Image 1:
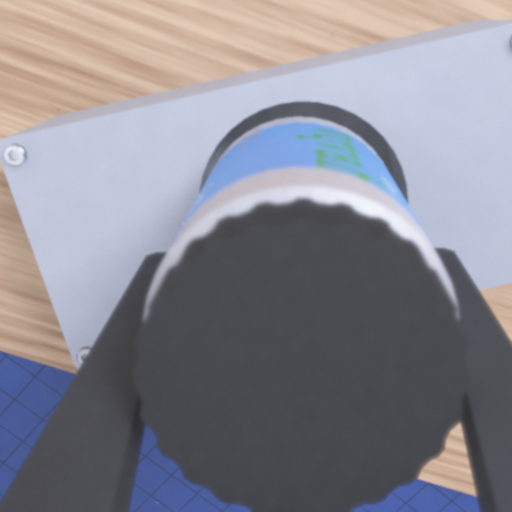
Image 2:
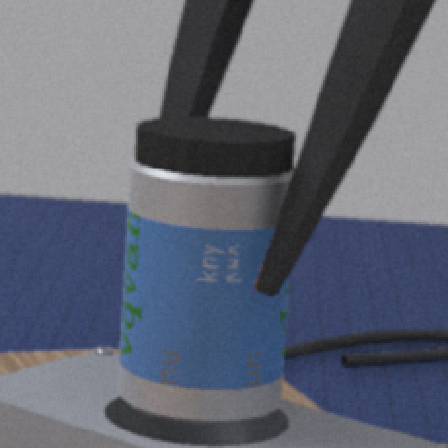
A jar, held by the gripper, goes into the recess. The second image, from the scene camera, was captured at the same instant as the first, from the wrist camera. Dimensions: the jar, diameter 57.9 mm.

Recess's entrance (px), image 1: (303, 206)
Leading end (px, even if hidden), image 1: (299, 210)
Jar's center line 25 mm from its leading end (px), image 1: (300, 237)
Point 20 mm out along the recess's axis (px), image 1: (304, 226)
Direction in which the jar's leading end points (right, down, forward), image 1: [-0.01, -0.29, 0.96]
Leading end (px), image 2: (199, 400)
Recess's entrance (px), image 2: (197, 416)
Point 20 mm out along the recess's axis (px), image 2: (200, 361)
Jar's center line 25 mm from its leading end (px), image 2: (203, 331)
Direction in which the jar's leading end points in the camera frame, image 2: [-0.06, 0.99, 0.16]
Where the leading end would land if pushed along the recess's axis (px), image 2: (198, 417)
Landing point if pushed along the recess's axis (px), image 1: (299, 205)
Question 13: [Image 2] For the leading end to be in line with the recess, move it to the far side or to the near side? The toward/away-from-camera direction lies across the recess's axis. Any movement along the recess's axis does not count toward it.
Far side
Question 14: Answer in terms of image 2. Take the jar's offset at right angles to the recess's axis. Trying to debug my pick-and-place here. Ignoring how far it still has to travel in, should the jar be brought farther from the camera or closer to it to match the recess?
Farther
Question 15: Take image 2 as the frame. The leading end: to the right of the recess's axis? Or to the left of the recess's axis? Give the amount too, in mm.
0 mm
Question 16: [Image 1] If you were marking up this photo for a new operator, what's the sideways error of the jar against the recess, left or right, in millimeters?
Left, 1 mm
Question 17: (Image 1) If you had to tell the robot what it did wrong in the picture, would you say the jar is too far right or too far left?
I'd say it's too far left.
